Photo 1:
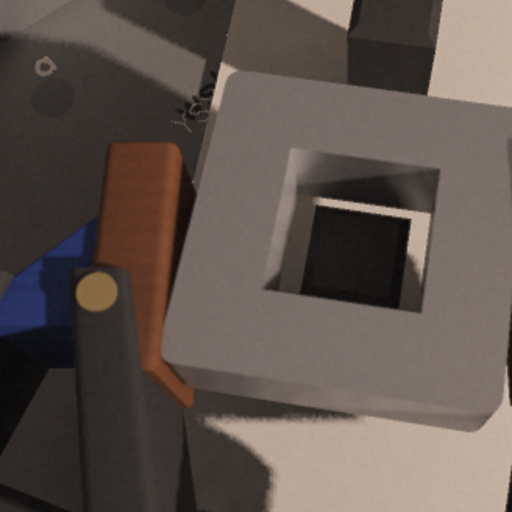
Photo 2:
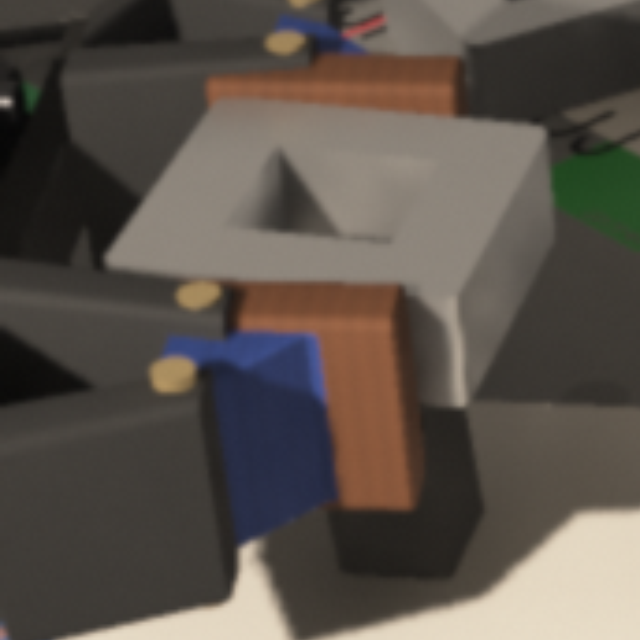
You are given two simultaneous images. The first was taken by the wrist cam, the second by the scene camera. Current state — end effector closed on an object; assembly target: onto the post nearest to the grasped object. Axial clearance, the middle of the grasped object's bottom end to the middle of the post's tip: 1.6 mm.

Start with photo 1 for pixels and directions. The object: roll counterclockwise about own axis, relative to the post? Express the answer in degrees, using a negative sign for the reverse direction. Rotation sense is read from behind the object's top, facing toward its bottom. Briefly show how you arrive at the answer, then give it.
Across its bottom, its midline runs from (212, 245) to (497, 288)
Matched to the post, that would run from (212, 245) to (497, 288)
So it's rolled about 0°
Answer: 0

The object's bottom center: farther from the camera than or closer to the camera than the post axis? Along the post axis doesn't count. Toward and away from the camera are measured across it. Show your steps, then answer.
Photo 1: bottom at (353, 266), post at (356, 254)
Photo 2: bottom at (346, 301), post at (367, 315)
Let g be the gap along the axis, d the offset away from photo 1's camera, and s the offset to the right in photo 1
s ≈ -0.4 mm
In photo 1 it looks -1.7 mm out along the axis: 0.28 g + 0.96 d + 0.01 s = -1.7
In photo 2 it looks 1.9 mm out along the axis: 0.87 g - 0.12 d - 0.49 s = 1.9
Solving: g = 1.6 mm, d = -2.2 mm
Answer: Closer

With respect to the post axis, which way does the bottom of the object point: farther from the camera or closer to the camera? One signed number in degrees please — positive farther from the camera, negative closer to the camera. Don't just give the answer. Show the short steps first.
If it were straight, the object would be seen about 16° from end-on
It's seen about 20° from end-on
Its top leans 20 - 16 = 4° farther from the camera, so its bottom points closer to the camera
Answer: -4

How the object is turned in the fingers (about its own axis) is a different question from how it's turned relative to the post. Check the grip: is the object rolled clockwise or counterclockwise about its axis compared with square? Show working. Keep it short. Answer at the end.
Across its bottom, its midline runs from (212, 245) to (497, 288)
Square in the fingers, that would run from (209, 266) to (497, 266)
So it's rolled about 9° clockwise
Answer: Clockwise

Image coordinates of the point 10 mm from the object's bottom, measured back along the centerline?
(353, 239)

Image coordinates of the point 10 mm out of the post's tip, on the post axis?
(356, 232)

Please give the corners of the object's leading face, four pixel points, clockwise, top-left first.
(241, 122), (509, 159), (483, 435), (178, 386)

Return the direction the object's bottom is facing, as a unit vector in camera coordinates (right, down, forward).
[0.00, 0.39, 0.92]

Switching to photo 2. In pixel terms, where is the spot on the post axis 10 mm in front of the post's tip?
(352, 239)

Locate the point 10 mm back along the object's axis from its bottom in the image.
(336, 225)

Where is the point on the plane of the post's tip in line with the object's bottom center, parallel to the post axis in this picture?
(348, 314)

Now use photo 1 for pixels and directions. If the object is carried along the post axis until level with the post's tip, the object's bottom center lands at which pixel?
(353, 269)
